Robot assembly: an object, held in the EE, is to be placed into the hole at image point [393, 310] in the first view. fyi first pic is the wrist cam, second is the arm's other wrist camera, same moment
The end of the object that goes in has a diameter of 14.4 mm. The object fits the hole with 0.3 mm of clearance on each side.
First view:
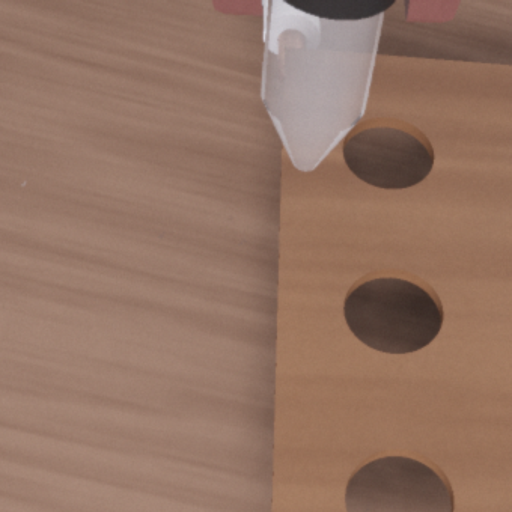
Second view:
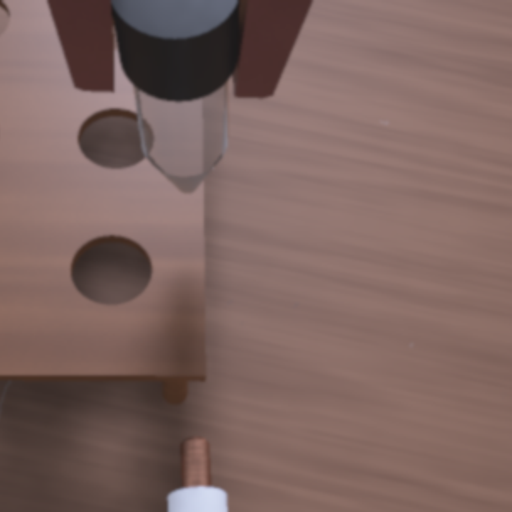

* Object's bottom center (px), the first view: (304, 162)
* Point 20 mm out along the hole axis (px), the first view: (412, 229)
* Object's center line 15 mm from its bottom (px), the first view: (315, 84)
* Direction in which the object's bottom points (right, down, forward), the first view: [-0.19, 0.50, 0.84]
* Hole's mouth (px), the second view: (115, 138)
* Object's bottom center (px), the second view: (187, 185)
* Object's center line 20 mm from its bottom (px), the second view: (182, 111)
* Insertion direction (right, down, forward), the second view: [-0.08, 0.38, 0.92]
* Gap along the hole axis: 10 mm
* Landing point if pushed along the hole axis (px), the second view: (186, 218)
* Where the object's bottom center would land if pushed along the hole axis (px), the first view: (301, 204)

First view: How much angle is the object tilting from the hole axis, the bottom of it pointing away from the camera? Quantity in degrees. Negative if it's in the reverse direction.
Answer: -4

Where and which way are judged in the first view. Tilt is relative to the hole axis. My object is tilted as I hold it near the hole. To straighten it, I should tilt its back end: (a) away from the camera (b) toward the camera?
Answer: b

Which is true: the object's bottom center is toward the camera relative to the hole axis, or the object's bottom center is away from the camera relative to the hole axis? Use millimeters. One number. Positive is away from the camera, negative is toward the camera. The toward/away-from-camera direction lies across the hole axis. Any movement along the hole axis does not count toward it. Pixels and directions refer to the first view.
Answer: 17

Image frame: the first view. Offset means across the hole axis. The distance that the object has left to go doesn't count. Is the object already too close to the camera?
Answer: No

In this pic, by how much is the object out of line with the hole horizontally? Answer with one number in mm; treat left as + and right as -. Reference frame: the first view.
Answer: +16 mm

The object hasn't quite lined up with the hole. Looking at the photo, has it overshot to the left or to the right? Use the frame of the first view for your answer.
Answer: It has overshot to the left.

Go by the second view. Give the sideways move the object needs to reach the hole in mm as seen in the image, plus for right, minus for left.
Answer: -13 mm

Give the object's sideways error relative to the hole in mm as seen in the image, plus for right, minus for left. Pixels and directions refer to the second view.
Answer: +13 mm
